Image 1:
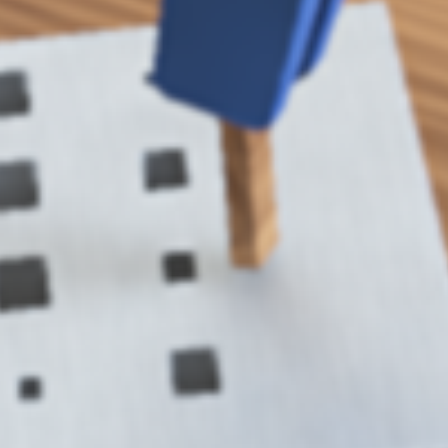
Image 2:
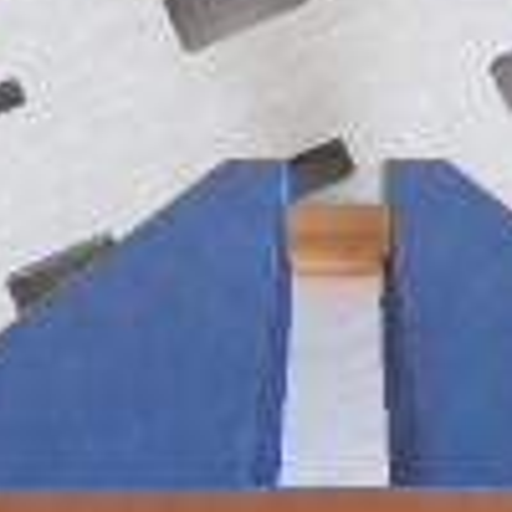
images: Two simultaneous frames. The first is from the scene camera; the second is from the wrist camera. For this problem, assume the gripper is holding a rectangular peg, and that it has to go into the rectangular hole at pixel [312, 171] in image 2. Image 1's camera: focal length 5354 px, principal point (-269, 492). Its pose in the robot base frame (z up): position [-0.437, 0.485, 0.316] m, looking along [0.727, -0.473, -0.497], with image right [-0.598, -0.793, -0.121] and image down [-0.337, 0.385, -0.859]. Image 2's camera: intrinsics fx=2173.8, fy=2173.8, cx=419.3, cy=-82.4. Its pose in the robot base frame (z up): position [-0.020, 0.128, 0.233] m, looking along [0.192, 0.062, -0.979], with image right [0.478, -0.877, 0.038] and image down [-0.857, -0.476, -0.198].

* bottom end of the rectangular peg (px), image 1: (255, 254)
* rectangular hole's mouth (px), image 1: (179, 266)
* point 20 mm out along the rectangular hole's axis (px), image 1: (165, 113)
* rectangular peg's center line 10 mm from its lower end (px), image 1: (248, 177)
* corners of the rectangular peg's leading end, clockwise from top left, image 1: (251, 237), (280, 240), (259, 271), (229, 268)
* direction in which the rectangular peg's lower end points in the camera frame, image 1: [0.12, 0.86, 0.50]
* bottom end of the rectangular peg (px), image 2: (336, 260)
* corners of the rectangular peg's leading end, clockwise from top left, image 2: (296, 241), (375, 241), (375, 280), (296, 280)
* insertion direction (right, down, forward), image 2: [-0.04, 0.20, 0.98]
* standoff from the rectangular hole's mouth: 1.3 mm
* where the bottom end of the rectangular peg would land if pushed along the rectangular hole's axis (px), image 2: (336, 261)
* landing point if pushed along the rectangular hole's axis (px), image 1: (256, 264)
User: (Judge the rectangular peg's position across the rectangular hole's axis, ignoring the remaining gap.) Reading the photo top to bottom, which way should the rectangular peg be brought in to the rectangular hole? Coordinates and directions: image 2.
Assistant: Toward the top
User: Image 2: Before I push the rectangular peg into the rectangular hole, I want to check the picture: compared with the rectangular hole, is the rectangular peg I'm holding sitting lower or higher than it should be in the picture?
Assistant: lower
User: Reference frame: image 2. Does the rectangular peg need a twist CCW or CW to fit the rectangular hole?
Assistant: It needs a 24° twist CCW.
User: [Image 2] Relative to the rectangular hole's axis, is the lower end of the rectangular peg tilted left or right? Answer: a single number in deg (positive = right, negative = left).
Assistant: 0
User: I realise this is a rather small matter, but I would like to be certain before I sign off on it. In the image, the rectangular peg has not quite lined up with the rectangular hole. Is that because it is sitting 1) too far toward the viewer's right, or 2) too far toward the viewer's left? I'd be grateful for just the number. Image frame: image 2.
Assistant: 1
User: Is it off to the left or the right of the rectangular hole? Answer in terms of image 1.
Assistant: right
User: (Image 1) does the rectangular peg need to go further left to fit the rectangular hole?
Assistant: yes
